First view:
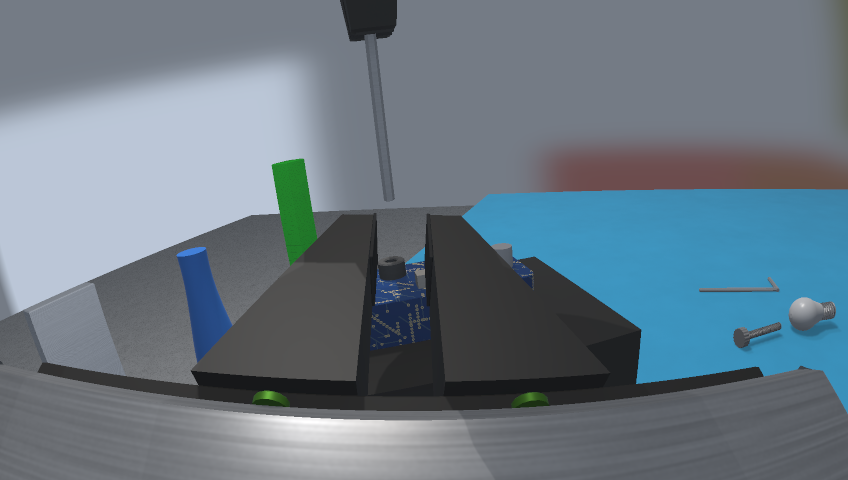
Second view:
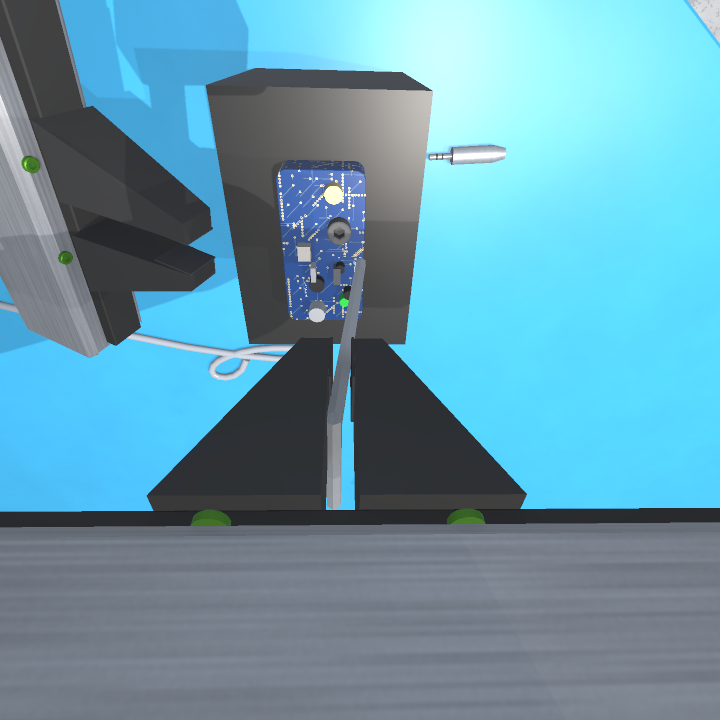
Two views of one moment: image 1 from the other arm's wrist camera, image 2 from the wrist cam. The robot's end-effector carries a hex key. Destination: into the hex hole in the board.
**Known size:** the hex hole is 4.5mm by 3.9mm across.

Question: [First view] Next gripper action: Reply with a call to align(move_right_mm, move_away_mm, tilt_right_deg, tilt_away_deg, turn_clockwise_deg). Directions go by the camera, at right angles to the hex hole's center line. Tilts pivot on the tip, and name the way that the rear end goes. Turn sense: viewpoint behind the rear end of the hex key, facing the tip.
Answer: align(-2.4, -8.2, -1, 6, -1)
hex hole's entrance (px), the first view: (390, 260)
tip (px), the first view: (389, 200)
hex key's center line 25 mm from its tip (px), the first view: (380, 128)
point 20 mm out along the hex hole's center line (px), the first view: (382, 202)
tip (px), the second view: (361, 262)
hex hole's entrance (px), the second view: (339, 233)
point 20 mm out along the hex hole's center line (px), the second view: (338, 255)
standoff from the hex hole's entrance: 1.89 cm
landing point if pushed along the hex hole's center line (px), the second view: (359, 241)
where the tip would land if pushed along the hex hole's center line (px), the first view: (396, 252)
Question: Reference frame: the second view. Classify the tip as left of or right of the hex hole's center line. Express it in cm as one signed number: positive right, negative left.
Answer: 0.79
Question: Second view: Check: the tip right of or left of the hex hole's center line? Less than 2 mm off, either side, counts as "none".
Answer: right
